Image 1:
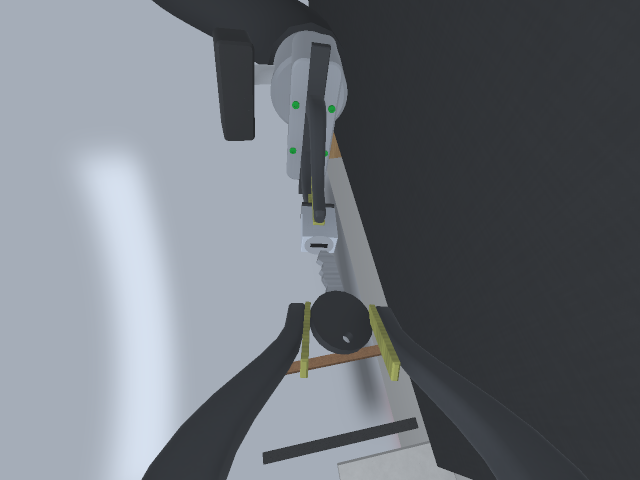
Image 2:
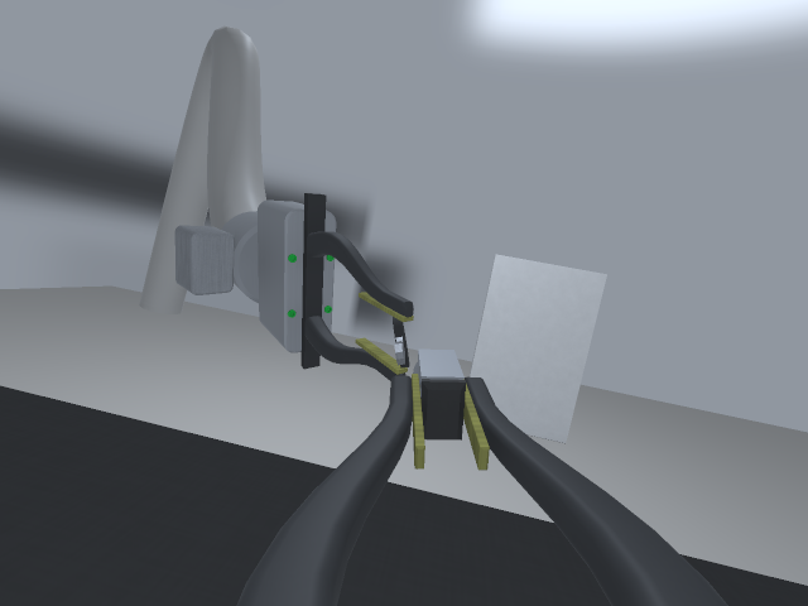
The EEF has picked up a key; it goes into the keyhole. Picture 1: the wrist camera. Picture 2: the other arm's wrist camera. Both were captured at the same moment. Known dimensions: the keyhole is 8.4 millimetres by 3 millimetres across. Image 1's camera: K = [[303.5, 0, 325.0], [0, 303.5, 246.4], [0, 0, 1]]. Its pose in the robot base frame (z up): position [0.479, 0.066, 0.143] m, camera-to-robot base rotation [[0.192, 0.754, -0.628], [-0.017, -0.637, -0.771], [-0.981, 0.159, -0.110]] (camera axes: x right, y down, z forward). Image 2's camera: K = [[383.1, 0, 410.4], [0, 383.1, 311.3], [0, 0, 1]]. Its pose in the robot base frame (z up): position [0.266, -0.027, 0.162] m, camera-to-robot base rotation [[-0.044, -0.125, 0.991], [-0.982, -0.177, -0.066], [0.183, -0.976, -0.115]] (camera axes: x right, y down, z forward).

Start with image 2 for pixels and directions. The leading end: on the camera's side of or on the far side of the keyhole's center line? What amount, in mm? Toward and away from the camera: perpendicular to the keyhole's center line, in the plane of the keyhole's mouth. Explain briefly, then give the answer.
Image 2: leading end at (399, 355), keyhole at (434, 373)
Image 1: leading end at (322, 252), keyhole at (319, 245)
Let g be the gap along the axis, d the offset away from image 2's camera, and s the offset to the right in image 2
s ≈ -11.4 mm
In image 2 it looks 8.6 mm out along the axis: 0.41 g - 0.91 d - 0.1 s = 8.6
In image 1 it looks 2.9 mm out along the axis: 0.77 g + 0.18 d + 0.62 s = 2.9
Solving: g = 13.4 mm, d = -2.1 mm
Answer: 2.1 mm to the camera's side
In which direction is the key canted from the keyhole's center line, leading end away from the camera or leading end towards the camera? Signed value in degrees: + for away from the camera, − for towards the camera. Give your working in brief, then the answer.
Leading end at (399, 355)
30 mm back along its center line: (401, 341)
If it were straight, that would be at (400, 330)
The difference has a component of 11.2 px away from the camera
At about 2.2 px/mm, that's 11.2 / 2.2 = 5.1 mm
Its tail end leans asin(5.1 / 30) = 10° that way, so its leading end points towards the camera
Answer: -10
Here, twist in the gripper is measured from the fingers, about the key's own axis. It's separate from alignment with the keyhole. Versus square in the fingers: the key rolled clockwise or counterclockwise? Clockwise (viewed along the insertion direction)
clockwise
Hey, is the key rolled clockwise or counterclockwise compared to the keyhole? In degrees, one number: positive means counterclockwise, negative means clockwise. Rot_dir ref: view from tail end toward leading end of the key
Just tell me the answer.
-11
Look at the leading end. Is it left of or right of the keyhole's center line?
left
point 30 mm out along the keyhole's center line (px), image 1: (322, 300)
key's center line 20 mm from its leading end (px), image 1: (333, 293)
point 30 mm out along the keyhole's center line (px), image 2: (428, 342)
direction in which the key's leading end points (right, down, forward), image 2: [0.01, 0.09, -1.00]
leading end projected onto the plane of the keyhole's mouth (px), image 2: (398, 370)
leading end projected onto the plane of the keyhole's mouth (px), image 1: (320, 229)
